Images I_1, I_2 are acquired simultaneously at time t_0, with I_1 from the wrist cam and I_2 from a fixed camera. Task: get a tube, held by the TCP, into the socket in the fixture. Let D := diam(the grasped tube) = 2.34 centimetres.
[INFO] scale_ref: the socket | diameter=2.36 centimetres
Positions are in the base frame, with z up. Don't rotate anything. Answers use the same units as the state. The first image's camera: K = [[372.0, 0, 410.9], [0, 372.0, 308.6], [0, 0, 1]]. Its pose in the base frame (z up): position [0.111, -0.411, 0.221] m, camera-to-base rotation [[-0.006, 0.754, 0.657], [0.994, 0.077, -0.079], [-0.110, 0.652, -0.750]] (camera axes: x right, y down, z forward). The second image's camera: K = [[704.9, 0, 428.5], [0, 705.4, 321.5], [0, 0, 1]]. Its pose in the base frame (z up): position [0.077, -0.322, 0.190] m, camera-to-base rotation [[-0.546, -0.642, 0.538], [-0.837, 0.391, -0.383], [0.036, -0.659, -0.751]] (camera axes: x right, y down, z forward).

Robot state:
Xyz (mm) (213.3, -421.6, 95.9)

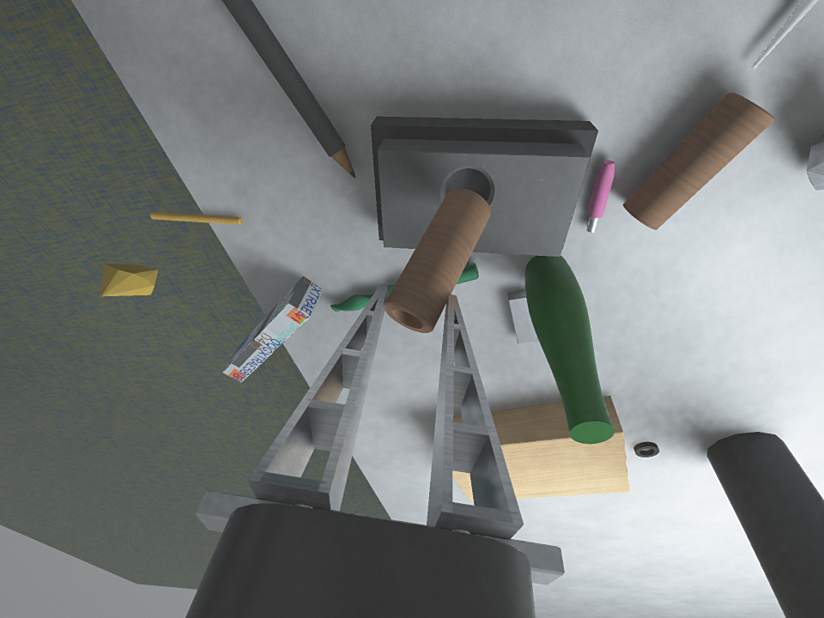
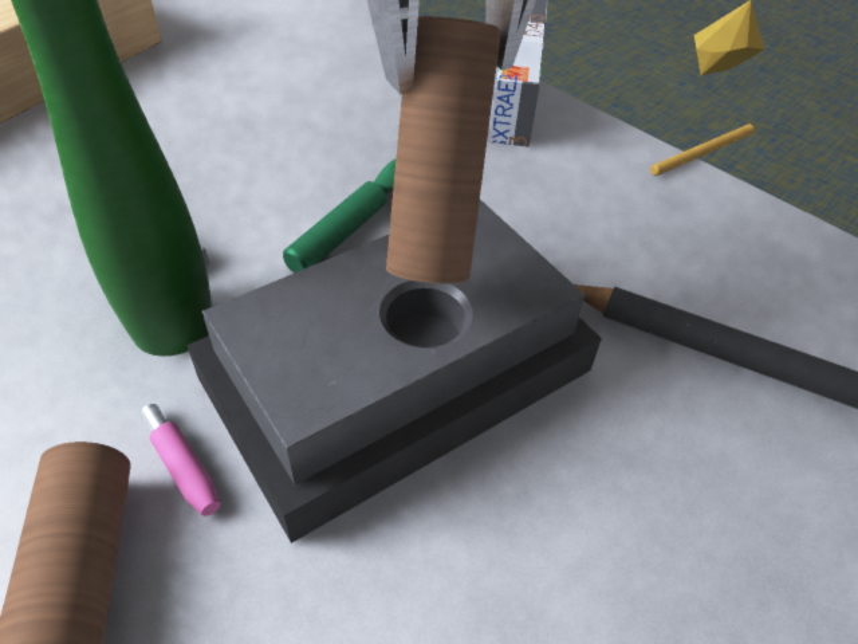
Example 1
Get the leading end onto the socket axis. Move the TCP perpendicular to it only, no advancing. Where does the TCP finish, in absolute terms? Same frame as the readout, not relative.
(213.3, -421.6, 95.9)
